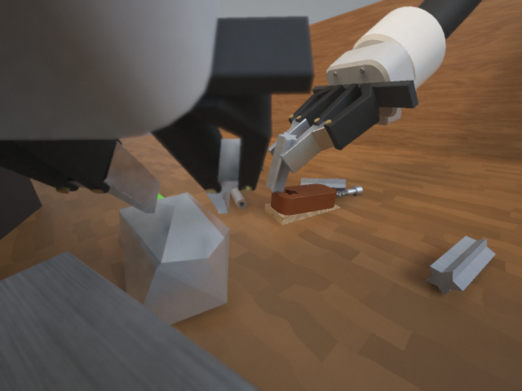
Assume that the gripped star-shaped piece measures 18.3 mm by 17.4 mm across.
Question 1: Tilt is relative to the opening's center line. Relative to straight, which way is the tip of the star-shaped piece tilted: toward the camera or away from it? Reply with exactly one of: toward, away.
away
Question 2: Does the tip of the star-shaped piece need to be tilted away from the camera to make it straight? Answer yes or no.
no
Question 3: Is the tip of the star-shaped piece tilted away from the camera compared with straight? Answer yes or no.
yes
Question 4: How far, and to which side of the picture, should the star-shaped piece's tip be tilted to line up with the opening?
10.4° to the right
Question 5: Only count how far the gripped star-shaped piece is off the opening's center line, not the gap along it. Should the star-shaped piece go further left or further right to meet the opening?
right
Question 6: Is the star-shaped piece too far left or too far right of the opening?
left
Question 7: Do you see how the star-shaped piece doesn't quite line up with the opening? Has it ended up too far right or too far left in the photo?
It's ended up too far left.
